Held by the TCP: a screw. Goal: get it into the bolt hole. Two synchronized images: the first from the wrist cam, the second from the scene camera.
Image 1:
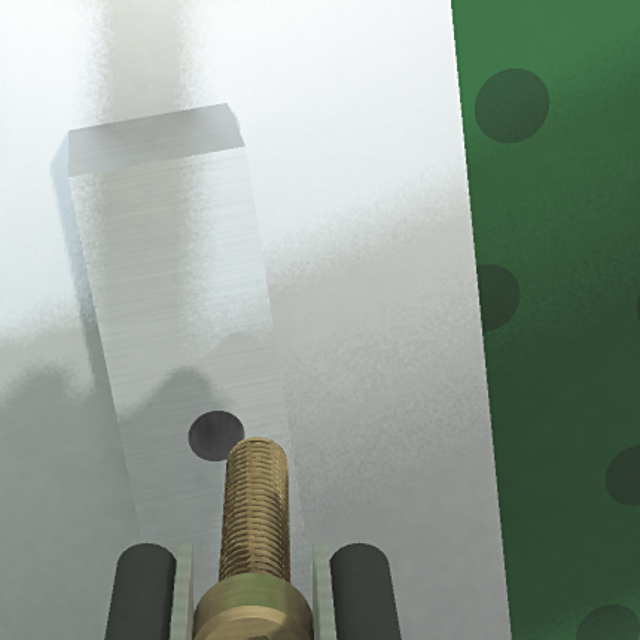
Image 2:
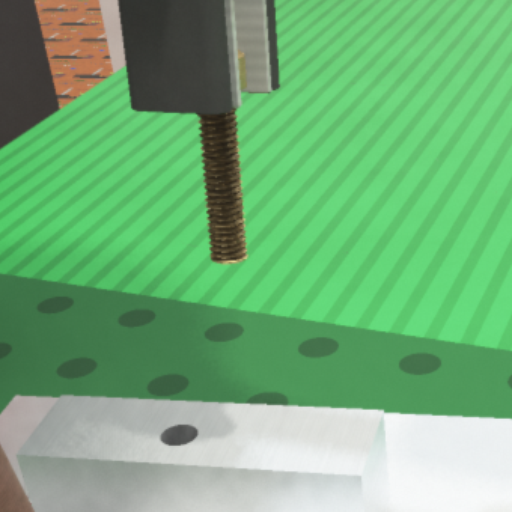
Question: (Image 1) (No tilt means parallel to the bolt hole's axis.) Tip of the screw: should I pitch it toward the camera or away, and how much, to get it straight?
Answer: Toward, 2°

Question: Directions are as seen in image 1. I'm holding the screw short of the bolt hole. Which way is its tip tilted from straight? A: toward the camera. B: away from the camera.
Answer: B

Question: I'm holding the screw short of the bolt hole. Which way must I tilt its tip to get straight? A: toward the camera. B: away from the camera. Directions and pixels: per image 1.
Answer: A

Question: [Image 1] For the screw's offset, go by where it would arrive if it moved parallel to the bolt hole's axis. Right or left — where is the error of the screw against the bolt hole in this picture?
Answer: Right

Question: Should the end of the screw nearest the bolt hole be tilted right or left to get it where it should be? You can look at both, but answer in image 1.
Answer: left

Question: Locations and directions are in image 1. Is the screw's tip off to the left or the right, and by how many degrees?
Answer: The right, 8°

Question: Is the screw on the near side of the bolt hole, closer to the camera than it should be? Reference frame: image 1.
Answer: Yes

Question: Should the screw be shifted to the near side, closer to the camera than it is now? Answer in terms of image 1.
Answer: No

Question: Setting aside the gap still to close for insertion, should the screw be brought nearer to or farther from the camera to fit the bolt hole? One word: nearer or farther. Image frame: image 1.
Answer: farther
